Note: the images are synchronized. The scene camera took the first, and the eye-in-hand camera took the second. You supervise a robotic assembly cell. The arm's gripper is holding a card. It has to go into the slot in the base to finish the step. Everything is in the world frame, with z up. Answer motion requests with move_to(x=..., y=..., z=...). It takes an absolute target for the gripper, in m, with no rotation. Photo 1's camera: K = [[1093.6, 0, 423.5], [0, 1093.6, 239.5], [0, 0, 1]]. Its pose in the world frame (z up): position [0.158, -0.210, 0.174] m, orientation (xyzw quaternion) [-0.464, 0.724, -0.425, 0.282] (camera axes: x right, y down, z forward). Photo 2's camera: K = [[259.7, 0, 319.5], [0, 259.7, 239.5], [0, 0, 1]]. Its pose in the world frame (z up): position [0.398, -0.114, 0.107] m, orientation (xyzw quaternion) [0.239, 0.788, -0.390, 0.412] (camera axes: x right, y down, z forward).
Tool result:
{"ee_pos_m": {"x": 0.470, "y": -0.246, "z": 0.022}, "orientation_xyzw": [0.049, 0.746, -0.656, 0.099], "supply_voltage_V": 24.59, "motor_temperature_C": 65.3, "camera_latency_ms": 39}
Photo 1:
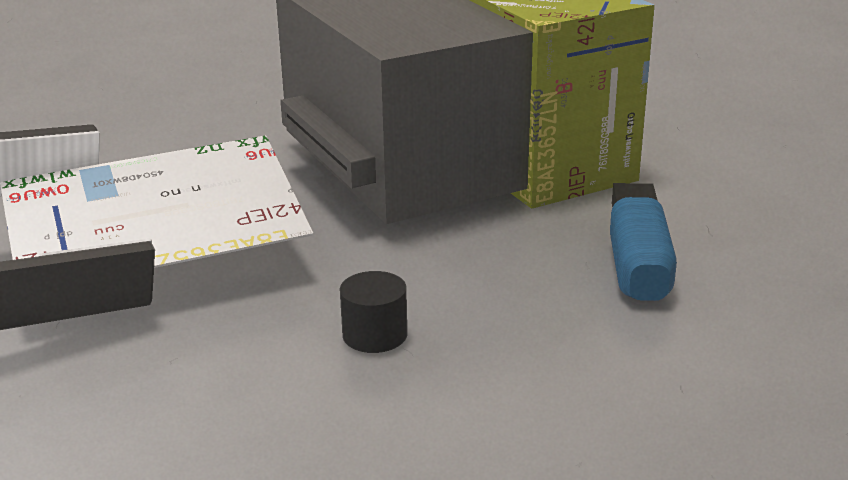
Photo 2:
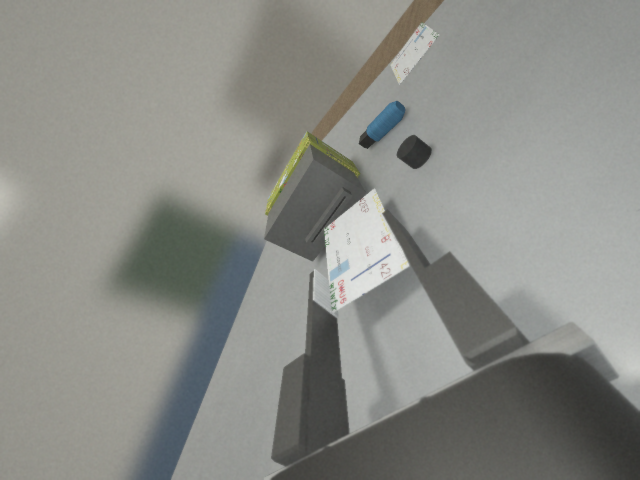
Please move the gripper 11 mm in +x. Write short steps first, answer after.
Now at {"x": 0.470, "y": -0.246, "z": 0.022}
Move by {"x": 0.011, "y": 0.000, "z": 0.000}
x: 0.470 + 0.011 = 0.481
y: -0.246 + 0.000 = -0.246
z: 0.022 + 0.000 = 0.022
Final answer: move_to(x=0.481, y=-0.246, z=0.022)
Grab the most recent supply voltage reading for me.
24.59 V
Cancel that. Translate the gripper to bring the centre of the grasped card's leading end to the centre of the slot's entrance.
move_to(x=0.495, y=-0.263, z=0.023)
